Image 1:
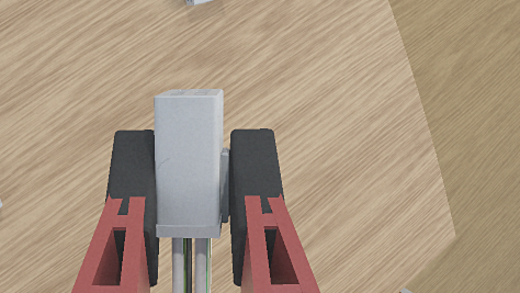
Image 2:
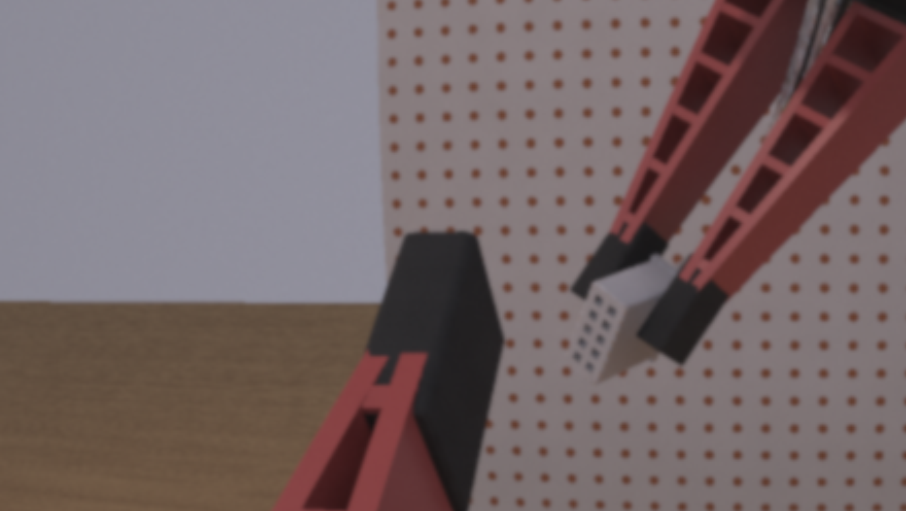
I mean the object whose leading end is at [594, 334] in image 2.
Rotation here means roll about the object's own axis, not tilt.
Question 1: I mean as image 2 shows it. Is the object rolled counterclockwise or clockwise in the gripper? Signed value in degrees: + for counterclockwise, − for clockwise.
-5
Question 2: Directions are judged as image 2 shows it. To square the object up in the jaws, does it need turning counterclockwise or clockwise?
counterclockwise
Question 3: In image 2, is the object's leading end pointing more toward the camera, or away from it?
toward
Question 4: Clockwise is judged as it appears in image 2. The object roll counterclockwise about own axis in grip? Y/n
no
